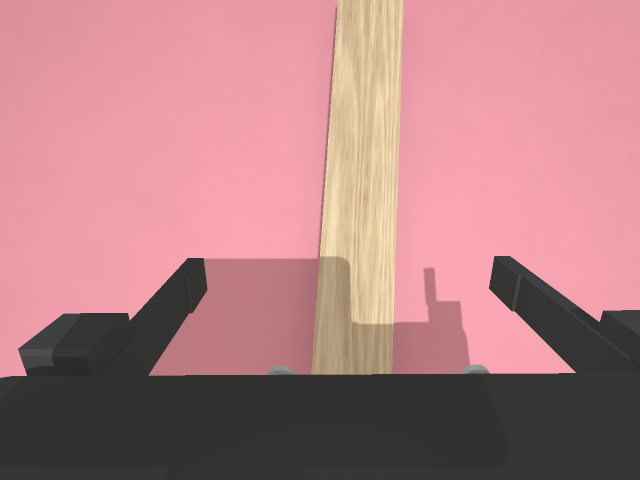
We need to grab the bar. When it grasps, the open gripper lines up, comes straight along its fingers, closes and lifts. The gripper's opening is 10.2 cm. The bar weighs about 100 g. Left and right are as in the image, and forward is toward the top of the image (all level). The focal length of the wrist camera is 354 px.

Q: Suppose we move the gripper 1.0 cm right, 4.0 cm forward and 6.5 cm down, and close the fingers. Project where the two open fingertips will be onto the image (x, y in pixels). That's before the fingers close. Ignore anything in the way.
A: [265, 212] and [448, 211]

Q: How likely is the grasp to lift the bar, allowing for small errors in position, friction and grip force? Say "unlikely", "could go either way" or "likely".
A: likely

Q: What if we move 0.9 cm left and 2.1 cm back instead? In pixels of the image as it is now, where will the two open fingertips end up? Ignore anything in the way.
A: [177, 334] and [471, 333]

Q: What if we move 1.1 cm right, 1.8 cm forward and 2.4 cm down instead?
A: [251, 238] and [486, 236]

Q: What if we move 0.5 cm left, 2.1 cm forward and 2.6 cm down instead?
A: [216, 231] and [448, 229]

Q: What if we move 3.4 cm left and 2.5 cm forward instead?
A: [118, 206] and [393, 204]

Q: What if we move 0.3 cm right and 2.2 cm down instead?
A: [230, 278] and [474, 277]

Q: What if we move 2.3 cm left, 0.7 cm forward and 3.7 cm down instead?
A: [183, 265] and [402, 264]
